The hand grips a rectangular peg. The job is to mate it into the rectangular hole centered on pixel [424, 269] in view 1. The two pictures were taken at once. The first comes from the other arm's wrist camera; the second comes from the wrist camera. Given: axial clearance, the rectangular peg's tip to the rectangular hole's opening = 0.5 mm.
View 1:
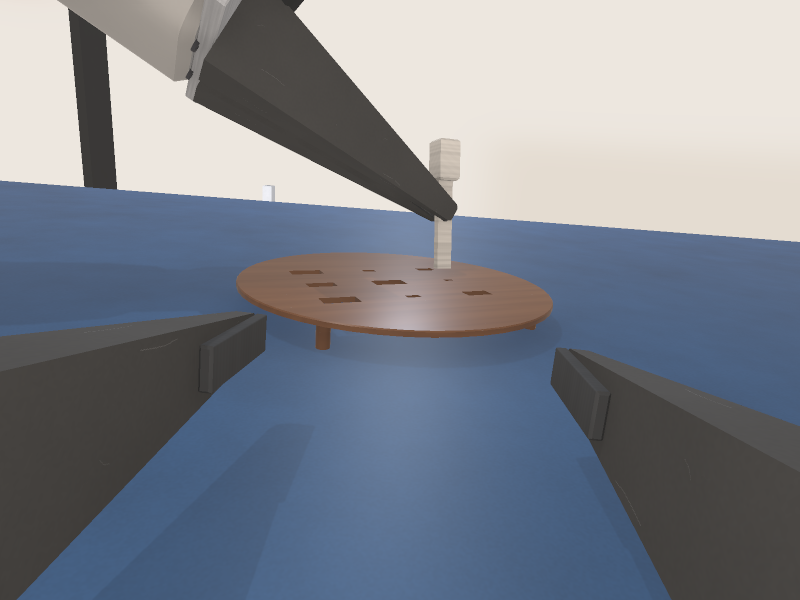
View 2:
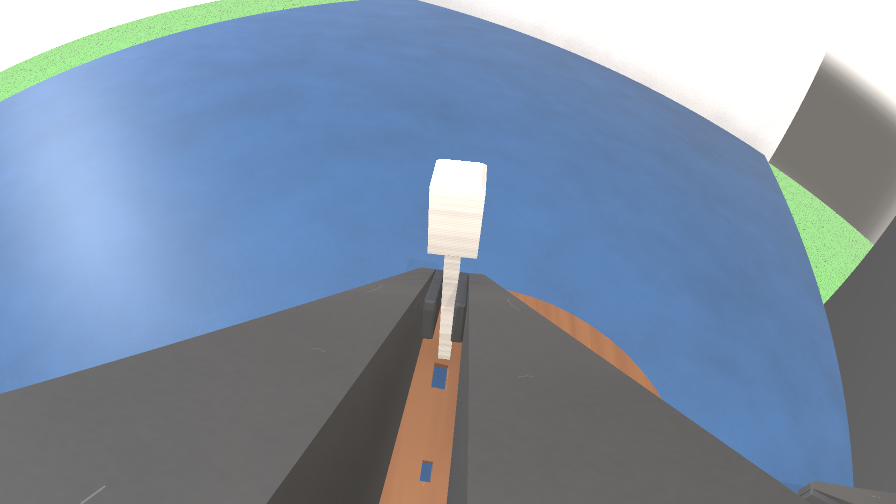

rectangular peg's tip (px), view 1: [442, 268]
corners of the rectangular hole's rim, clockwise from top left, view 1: [415, 268], [430, 268], [434, 270], [419, 270]
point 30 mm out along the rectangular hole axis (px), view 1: [430, 208]
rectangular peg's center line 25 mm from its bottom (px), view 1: [443, 218]
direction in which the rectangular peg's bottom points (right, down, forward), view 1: [-0.01, 0.99, 0.12]
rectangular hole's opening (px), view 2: [440, 375]
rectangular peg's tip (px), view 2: [445, 348]
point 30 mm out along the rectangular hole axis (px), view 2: [464, 315]
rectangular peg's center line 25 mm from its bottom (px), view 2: [449, 294]
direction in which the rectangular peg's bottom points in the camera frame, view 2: [-0.05, 0.75, 0.66]
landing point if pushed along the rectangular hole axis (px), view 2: [445, 349]
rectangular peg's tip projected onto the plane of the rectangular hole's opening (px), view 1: [442, 269]
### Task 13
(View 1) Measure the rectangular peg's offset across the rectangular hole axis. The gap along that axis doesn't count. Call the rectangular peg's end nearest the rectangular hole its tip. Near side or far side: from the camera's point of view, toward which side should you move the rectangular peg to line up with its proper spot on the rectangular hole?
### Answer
Near side
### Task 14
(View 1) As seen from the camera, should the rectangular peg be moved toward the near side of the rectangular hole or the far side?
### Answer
near
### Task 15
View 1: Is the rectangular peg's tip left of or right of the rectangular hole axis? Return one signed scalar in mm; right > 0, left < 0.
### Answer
+9
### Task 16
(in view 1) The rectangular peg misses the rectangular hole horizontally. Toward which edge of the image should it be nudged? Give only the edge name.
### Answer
left
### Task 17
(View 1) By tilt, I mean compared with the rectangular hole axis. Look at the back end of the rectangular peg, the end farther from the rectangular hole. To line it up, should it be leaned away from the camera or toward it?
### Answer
Toward it
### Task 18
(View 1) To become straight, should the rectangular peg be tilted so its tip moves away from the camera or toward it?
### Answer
It should be tilted so its tip moves away from the camera.
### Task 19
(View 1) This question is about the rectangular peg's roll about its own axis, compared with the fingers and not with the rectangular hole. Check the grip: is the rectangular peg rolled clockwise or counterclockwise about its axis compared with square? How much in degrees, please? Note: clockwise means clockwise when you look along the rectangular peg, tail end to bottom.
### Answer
0°
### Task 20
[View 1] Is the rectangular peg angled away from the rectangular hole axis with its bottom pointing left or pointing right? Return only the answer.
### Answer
right
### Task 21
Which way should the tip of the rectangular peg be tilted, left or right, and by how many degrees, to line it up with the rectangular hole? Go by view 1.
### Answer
Left, 4 degrees
